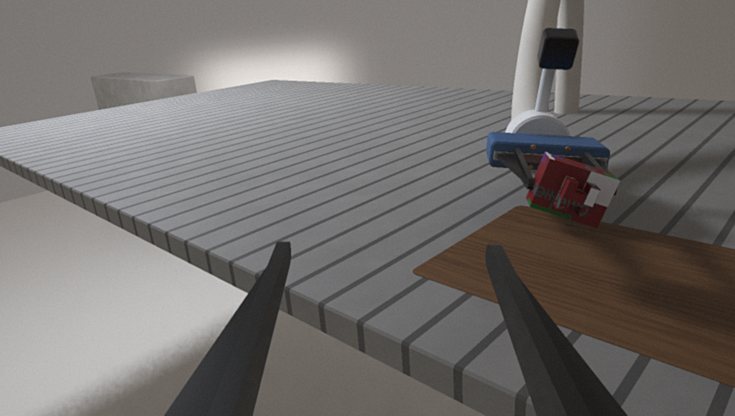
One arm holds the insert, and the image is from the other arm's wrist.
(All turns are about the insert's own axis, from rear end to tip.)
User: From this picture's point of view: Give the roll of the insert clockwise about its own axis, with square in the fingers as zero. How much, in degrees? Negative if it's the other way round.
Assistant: 14.3

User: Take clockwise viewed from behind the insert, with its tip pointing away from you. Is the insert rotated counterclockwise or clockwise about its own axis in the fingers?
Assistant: counterclockwise

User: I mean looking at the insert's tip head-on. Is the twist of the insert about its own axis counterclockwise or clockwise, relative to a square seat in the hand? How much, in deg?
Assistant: 14.3° clockwise
